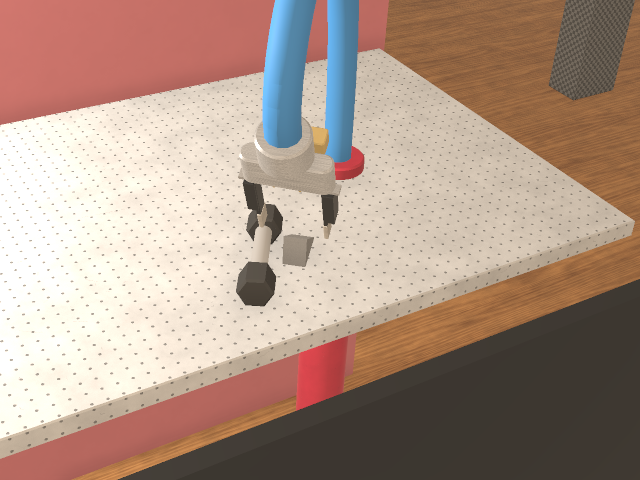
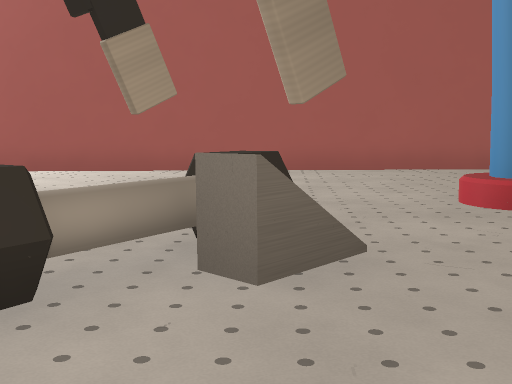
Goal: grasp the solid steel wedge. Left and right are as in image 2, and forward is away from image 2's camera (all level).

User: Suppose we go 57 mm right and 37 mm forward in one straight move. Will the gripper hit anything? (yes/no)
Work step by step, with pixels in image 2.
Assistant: Path of the gripper's tip: (222, 98) to (359, 103)
Height above the table: 66 mm to 66 mm
Nothing is in the way.
Answer: no
